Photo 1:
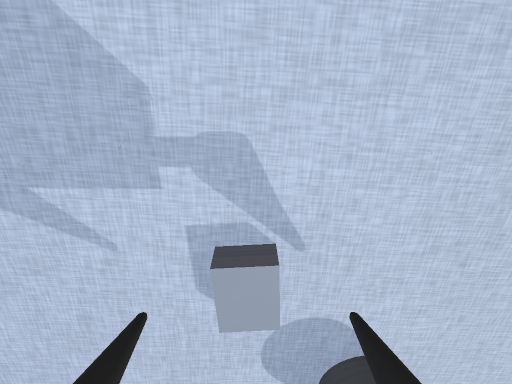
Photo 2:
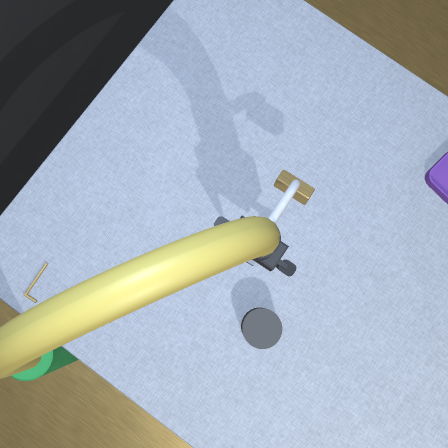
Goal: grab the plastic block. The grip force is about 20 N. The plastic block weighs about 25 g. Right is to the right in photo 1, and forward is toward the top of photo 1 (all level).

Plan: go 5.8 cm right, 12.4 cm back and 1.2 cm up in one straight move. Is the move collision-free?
No
